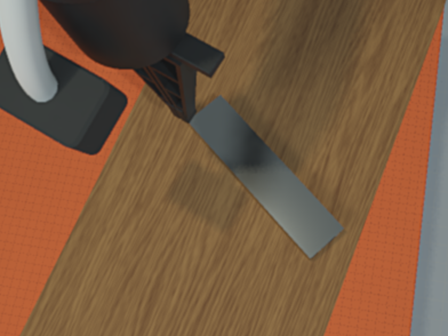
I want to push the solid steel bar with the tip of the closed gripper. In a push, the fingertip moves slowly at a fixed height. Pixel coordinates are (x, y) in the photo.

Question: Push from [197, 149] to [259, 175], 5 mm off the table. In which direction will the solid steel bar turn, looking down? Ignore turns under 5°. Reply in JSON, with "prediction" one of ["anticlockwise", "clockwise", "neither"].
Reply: {"prediction": "clockwise"}
